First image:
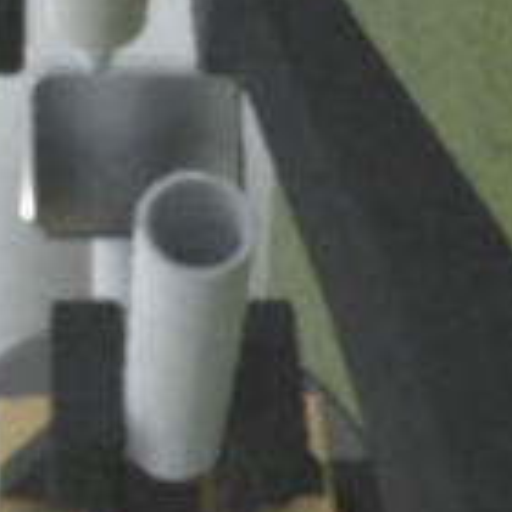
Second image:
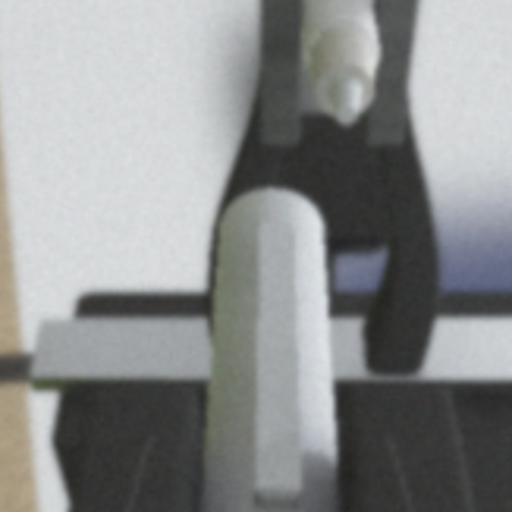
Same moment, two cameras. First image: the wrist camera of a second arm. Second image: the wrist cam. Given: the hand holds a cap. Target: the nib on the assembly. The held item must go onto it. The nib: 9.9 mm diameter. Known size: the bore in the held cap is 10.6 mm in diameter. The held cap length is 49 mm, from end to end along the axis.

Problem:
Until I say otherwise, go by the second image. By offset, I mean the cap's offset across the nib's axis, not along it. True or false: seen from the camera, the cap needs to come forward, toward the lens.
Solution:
False

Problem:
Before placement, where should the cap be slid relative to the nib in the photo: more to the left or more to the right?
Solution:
It should be slid more to the right.

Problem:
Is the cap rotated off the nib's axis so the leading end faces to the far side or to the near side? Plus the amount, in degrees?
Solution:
2.9° to the far side

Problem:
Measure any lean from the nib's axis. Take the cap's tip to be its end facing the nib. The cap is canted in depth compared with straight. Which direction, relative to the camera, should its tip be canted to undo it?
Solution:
Toward the camera

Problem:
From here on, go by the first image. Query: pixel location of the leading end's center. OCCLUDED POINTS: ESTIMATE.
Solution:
[197, 223]

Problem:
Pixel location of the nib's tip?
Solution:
[96, 61]

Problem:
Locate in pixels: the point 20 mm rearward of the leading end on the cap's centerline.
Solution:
[186, 316]

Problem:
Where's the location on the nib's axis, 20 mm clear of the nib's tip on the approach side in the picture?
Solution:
[93, 188]

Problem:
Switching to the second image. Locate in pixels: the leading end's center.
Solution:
[270, 230]

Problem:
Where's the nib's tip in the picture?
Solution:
[347, 114]

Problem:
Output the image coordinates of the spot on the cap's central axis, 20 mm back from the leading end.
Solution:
[270, 338]

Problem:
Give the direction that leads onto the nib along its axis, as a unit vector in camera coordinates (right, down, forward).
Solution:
[0.00, -0.71, 0.71]

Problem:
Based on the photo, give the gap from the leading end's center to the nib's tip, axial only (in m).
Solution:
0.0272

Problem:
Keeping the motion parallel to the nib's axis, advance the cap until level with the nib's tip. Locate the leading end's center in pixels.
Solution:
[270, 111]

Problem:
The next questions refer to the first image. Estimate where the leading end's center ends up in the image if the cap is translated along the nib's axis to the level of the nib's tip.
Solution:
[215, 55]

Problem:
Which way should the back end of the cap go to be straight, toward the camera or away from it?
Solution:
Toward the camera, by 2.9°.

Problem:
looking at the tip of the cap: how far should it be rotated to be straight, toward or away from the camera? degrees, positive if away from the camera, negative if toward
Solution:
+2.9°
